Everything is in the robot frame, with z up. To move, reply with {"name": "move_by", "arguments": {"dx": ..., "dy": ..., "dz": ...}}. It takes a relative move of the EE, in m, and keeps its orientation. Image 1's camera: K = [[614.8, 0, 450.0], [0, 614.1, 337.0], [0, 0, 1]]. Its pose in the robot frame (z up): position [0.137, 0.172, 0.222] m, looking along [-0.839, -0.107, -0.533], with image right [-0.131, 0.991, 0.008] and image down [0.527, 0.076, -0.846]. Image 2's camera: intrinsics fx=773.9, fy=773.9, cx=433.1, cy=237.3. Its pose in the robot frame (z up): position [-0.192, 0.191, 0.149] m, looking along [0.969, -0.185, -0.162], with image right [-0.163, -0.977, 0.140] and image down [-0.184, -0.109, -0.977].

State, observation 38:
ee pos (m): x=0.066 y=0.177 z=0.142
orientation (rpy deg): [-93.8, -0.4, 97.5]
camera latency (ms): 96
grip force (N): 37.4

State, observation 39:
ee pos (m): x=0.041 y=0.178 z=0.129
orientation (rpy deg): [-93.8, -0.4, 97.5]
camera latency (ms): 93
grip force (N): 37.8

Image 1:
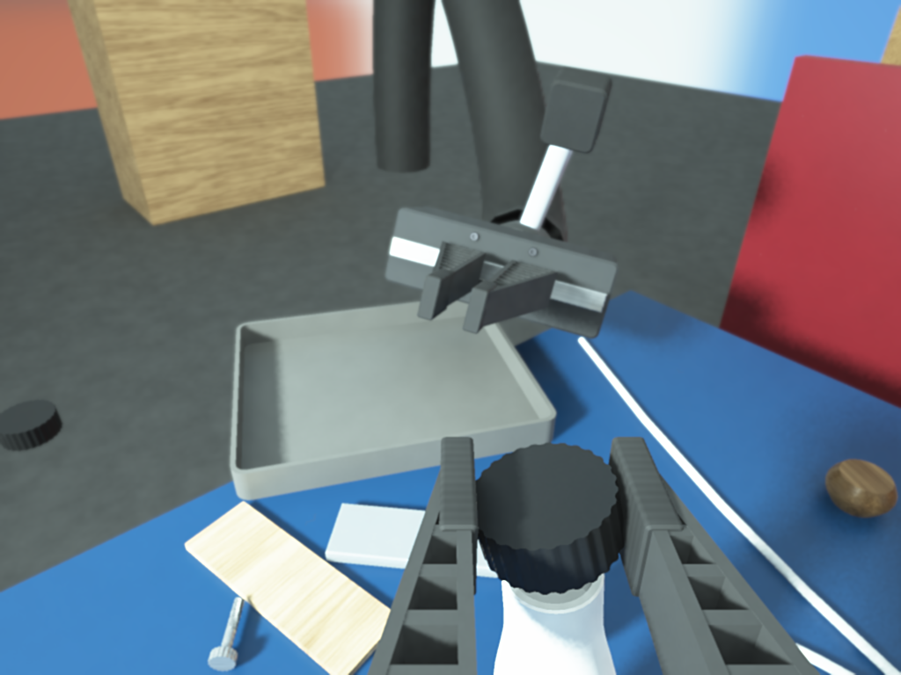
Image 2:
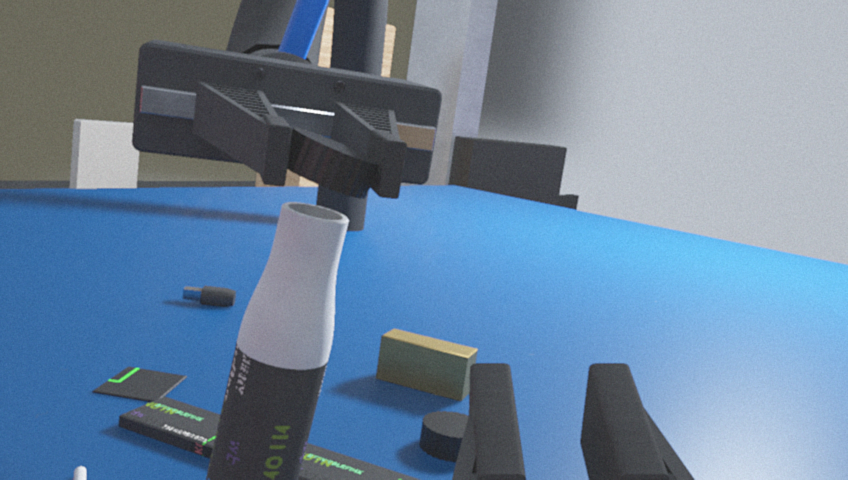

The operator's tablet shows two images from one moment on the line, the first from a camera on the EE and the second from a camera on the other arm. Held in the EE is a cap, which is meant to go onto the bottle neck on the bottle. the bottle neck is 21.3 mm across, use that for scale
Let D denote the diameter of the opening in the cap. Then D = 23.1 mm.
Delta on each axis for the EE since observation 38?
x=-0.025 y=0.001 z=-0.013
